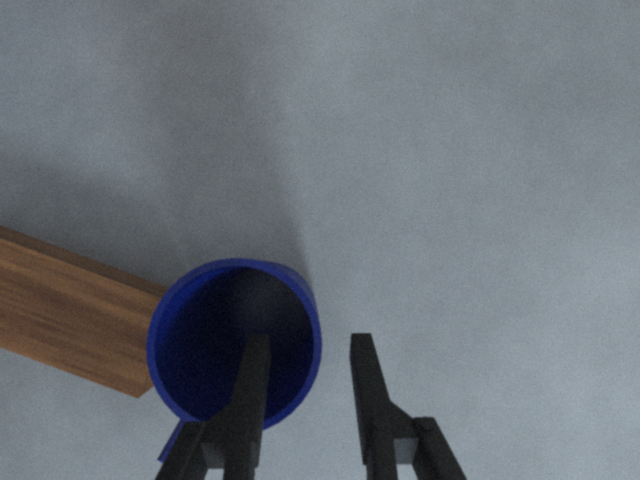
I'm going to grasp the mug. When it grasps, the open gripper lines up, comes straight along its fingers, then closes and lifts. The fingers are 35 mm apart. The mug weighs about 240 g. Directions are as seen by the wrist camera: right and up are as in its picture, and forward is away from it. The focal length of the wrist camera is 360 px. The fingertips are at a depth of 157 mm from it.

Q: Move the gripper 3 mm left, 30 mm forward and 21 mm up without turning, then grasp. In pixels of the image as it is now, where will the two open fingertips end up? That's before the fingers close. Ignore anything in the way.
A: (272, 289) and (339, 288)

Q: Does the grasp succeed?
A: Yes.

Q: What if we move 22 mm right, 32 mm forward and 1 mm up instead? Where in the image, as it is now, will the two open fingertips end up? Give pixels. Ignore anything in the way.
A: (319, 327) and (385, 326)

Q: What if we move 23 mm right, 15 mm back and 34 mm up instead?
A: (323, 272) and (411, 271)

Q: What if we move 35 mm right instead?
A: (349, 347) and (428, 345)

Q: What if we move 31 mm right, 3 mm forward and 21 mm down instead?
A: (340, 393) and (418, 392)
